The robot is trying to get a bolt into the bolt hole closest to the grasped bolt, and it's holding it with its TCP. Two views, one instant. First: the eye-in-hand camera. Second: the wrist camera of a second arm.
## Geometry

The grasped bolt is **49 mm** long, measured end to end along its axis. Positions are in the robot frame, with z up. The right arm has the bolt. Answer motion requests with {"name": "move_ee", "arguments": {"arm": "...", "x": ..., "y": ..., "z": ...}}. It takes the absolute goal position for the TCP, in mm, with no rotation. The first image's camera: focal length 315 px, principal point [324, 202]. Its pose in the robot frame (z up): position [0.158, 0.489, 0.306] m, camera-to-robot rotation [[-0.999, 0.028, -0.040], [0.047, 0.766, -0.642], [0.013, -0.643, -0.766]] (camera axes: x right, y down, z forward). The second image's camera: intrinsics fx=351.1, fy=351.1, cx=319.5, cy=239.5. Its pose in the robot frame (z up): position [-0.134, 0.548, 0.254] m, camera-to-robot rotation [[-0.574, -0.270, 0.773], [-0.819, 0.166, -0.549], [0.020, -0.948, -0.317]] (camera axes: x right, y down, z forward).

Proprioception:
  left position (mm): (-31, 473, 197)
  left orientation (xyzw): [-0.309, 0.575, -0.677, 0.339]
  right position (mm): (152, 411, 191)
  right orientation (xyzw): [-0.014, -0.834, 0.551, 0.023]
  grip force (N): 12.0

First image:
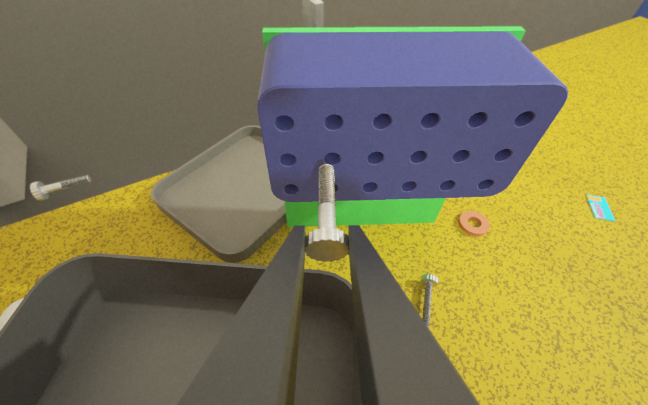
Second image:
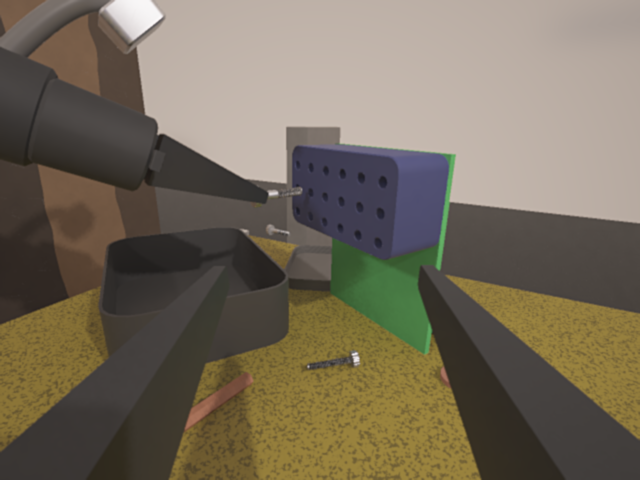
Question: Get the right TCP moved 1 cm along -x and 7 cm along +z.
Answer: {"name": "move_ee", "arguments": {"arm": "right", "x": 142, "y": 411, "z": 261}}
